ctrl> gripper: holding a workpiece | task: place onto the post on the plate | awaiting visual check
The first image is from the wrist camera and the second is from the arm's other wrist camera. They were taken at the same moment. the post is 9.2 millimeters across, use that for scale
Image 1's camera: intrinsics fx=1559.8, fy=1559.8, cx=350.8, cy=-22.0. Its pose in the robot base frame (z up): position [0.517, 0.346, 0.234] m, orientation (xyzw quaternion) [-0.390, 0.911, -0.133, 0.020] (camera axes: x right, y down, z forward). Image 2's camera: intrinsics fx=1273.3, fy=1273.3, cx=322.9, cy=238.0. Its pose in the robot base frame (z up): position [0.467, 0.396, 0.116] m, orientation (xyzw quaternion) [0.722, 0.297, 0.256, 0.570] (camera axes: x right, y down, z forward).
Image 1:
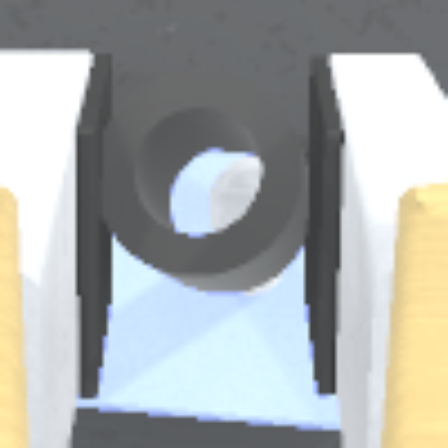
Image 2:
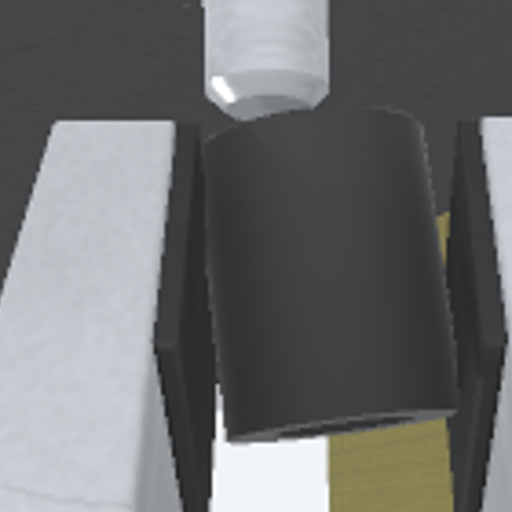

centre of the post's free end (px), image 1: [256, 201]
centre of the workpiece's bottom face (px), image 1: [225, 202]
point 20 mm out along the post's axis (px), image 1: [259, 172]
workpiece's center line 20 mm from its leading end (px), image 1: [198, 171]
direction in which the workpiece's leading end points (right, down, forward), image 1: [0.03, 0.26, 0.96]
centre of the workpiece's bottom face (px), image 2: [308, 142]
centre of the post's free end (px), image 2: [267, 108]
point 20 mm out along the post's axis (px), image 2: [273, 381]
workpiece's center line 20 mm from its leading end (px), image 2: [344, 418]
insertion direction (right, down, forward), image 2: [-0.03, -0.98, 0.22]
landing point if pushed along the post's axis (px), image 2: [307, 106]
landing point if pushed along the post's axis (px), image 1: [225, 206]

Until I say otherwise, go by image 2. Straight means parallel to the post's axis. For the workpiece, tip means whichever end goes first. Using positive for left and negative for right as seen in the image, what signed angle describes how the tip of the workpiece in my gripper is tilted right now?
5°

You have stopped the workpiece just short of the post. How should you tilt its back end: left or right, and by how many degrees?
Left, 5°
